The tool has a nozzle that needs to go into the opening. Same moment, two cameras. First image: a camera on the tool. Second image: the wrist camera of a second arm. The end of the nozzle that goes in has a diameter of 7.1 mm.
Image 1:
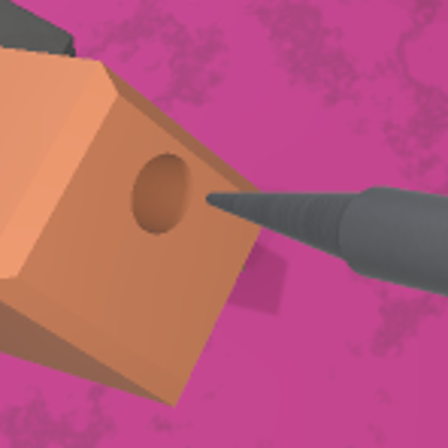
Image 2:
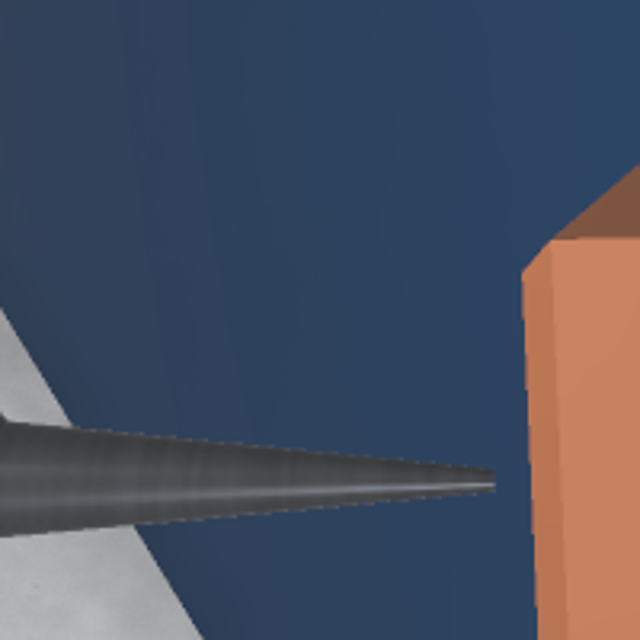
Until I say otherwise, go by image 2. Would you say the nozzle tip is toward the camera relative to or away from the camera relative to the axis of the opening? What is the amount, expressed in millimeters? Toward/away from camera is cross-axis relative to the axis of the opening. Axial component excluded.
away, 1.5 mm

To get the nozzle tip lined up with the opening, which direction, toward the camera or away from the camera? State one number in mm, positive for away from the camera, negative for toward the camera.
-1.5

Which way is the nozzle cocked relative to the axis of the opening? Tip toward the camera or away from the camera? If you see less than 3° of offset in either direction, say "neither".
away

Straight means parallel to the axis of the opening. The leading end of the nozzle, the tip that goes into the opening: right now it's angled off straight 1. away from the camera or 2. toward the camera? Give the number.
1
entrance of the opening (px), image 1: x=162, y=193
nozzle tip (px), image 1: x=212, y=198
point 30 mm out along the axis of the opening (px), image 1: x=362, y=234
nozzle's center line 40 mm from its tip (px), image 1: x=423, y=240
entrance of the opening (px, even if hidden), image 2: x=582, y=472
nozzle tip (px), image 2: x=494, y=480
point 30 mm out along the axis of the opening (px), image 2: x=149, y=470
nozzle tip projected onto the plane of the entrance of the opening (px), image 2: x=587, y=481
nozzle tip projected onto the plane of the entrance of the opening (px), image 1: x=173, y=190
